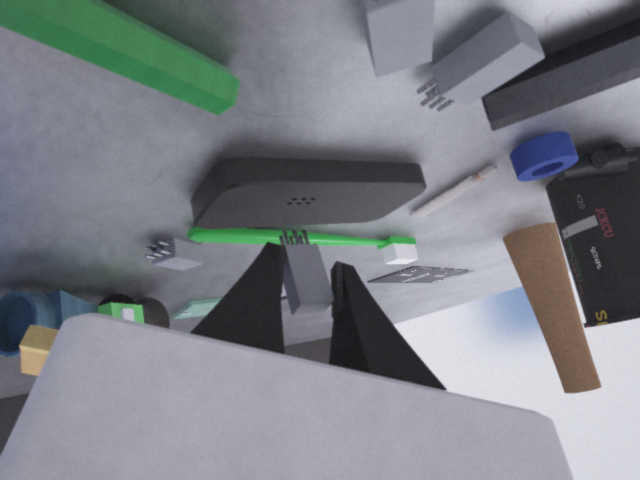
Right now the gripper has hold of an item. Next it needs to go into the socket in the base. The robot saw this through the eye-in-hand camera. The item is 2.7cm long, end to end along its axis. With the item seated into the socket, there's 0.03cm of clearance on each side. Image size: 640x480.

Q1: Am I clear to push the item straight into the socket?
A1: Not yet. Swing the item's rear end 3.4 degrees left and 12.7 degrees away from the camera, pivoting on its leading end. Turn it 3.2 degrees clockwise, as seen from its rear end. Move the item 5.0 mm right and 2.8 mm towards the camera. Then guide it straight in.
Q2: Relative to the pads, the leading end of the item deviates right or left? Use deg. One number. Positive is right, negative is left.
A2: -20.9
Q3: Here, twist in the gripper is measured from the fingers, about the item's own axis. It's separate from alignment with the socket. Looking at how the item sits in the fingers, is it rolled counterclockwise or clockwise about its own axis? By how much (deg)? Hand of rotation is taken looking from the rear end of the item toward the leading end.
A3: 0.5 degrees clockwise
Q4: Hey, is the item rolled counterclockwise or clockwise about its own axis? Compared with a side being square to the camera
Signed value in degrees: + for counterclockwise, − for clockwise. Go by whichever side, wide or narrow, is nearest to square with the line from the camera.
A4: -27.8
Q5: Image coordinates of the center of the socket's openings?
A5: x=300, y=201
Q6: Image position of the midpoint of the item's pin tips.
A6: x=292, y=233
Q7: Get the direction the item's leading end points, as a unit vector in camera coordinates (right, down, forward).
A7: [-0.26, -0.85, 0.45]
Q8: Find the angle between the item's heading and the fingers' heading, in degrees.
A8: 23.4
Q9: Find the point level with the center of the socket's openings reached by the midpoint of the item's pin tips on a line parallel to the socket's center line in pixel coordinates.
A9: x=286, y=207
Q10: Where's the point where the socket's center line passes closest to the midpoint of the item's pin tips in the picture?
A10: x=306, y=227
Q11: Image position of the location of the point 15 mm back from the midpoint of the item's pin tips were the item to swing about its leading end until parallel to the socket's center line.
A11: x=301, y=277
